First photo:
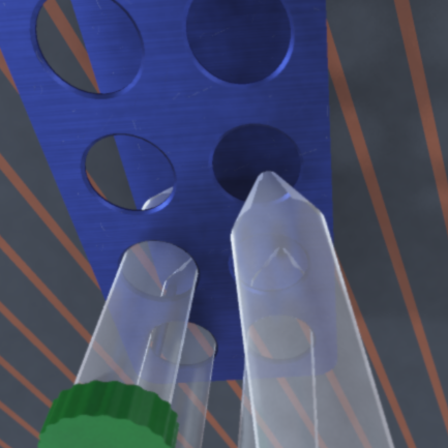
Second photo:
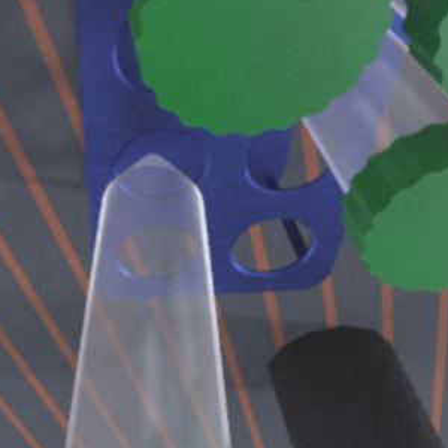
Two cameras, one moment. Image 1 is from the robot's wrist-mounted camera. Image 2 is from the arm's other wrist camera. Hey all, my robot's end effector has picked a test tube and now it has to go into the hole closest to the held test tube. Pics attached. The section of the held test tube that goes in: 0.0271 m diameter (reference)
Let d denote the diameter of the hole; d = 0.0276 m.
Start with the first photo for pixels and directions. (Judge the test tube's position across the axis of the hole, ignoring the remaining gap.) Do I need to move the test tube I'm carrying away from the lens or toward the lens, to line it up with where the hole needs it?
I need to move it toward the lens.

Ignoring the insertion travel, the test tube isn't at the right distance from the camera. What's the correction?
Bring it closer to the camera.

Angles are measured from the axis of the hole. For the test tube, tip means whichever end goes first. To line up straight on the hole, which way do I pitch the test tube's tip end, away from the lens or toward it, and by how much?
Away from the lens, 7°

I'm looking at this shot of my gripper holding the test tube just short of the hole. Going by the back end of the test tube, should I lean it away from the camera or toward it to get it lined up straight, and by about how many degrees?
Toward the camera, 7°

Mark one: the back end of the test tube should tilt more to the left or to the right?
left

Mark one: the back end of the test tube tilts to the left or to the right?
right
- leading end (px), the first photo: [267, 179]
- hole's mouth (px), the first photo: [256, 167]
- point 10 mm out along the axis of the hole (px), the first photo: [254, 184]
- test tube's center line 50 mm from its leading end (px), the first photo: [294, 307]
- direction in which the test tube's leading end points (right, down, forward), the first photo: [-0.17, -0.72, 0.67]
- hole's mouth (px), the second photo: [162, 167]
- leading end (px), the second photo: [152, 163]
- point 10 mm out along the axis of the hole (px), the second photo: [167, 188]
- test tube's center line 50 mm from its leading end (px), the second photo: [150, 271]
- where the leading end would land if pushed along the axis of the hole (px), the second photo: [152, 159]
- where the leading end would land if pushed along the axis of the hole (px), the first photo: [268, 176]

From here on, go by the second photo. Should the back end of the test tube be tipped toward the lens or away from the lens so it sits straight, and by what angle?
Away from the lens, 11°

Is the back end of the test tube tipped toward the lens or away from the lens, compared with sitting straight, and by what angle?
Toward the lens, 11°
